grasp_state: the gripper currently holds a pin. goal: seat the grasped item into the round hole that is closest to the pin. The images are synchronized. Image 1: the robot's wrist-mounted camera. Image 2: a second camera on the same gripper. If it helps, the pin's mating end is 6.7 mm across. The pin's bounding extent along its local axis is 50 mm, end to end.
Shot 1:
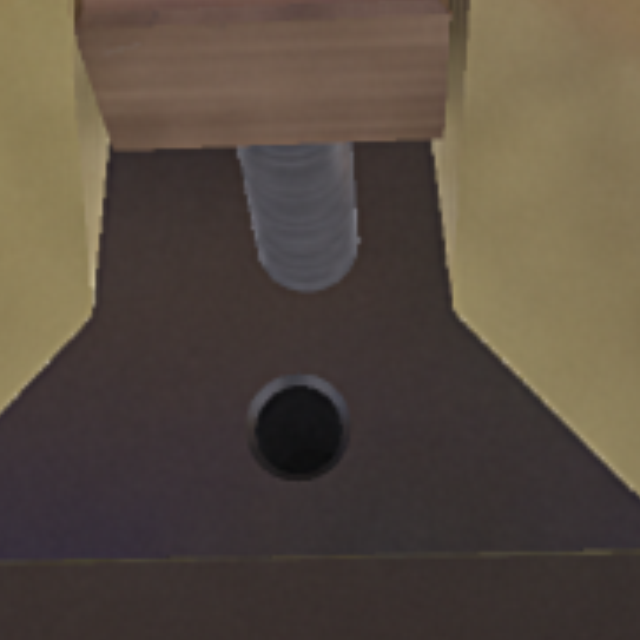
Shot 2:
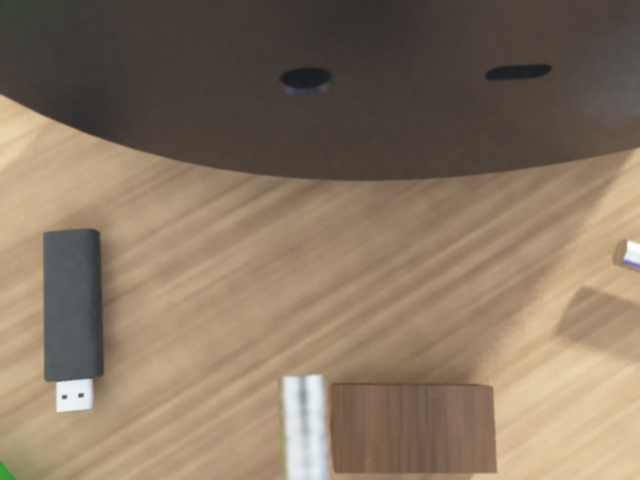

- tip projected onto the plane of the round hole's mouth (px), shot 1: [335, 414]

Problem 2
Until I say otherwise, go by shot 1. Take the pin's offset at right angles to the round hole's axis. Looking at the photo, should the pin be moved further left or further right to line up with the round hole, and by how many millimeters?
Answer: Further left, 3.3 mm
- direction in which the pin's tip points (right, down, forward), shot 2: [-0.06, -0.98, 0.20]
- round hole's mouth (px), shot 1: [298, 426]

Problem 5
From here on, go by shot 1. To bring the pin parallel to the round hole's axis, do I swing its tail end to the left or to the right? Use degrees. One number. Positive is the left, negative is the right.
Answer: 1
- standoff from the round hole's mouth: 41.8 mm
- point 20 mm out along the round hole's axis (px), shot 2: [315, 214]
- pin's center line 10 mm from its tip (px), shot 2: [306, 454]
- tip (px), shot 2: [302, 375]
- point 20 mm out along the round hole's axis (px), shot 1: [282, 356]
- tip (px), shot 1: [307, 242]
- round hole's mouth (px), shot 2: [306, 82]
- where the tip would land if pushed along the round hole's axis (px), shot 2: [284, 86]

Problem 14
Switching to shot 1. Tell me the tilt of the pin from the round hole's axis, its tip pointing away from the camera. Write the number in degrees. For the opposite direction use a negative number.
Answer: 1
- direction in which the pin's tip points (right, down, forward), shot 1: [0.05, 0.53, 0.85]
